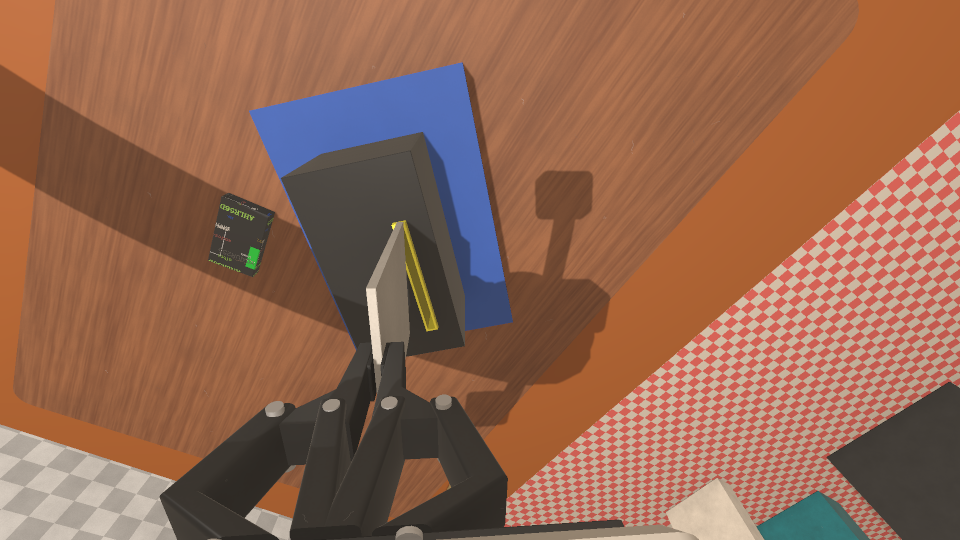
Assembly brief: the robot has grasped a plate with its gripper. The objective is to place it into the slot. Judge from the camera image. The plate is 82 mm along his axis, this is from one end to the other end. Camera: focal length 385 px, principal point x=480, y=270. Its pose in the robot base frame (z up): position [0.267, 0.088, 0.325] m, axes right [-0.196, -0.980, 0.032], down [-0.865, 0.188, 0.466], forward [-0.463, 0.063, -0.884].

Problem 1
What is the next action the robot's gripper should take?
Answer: Tilt the plate's back end 6 deg further from the camera, pivoting on its leading end. Roll it 13 deg anticlockwise, as seen from its back end. Move the plate 7 mm to the right and 2 mm further from the camera. Then slide it straight in.

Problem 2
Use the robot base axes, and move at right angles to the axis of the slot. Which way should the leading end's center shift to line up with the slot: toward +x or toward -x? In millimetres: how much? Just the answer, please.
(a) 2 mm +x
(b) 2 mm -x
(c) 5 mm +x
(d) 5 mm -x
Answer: d

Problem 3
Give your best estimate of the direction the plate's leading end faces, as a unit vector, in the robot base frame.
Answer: [-0.09, 0.06, -0.99]

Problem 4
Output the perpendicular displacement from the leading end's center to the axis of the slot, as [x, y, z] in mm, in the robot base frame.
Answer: [-4.8, -5.1, 0.0]

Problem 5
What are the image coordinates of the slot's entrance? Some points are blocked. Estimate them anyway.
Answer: x=416, y=281

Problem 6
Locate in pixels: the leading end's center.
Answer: x=403, y=280

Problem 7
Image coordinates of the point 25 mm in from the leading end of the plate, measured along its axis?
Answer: x=398, y=301

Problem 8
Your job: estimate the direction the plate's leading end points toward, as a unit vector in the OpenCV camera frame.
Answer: [-0.08, -0.38, 0.92]

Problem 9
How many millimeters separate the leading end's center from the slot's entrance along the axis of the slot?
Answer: 5 mm

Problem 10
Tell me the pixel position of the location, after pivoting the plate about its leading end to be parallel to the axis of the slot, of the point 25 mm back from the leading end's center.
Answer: x=396, y=305

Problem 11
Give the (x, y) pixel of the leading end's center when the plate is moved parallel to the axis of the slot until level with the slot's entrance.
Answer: x=405, y=275
